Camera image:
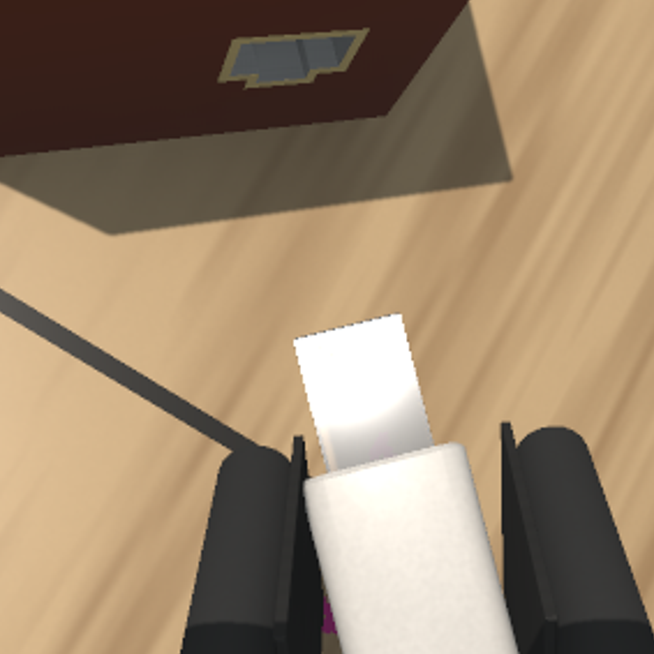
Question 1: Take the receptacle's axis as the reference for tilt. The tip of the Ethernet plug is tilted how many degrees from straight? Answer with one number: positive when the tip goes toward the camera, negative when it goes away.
-2°
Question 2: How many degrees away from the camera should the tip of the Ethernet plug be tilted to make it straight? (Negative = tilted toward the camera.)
-2°
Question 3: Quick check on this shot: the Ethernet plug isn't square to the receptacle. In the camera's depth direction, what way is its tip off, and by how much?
Away from the camera, 2°
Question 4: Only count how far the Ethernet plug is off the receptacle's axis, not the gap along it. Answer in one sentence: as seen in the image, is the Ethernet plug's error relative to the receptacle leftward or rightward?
Its error is leftward.
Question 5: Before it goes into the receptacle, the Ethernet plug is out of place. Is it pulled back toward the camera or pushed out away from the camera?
Pushed out
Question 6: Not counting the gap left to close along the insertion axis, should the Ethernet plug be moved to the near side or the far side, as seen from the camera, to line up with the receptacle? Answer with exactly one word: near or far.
near
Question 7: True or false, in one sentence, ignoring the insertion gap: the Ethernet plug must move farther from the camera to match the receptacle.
False, it must not move farther from the camera.
